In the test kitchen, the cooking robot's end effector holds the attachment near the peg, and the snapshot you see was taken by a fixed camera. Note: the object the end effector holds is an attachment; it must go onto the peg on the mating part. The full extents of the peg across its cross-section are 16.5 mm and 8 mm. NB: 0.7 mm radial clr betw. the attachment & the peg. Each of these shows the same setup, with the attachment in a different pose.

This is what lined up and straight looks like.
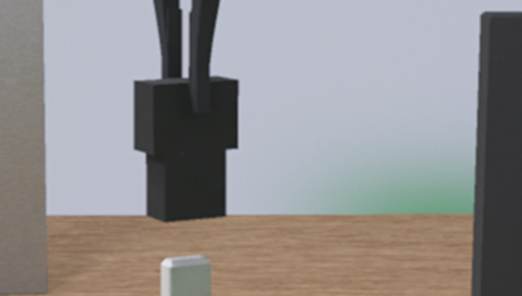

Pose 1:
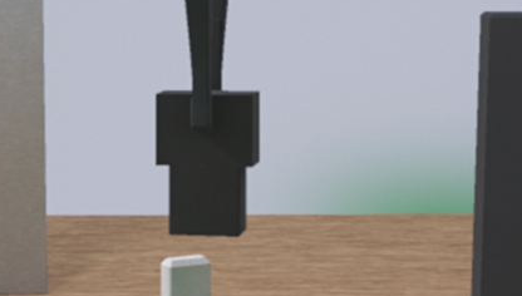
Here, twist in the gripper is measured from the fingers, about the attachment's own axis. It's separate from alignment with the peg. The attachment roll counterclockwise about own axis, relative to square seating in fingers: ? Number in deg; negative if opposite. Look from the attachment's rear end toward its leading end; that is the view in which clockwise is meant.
0
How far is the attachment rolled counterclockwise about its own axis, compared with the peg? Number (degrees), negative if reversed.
-38
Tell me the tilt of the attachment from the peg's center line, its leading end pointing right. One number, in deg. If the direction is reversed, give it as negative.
0
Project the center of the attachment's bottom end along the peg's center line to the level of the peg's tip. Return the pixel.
(207, 266)
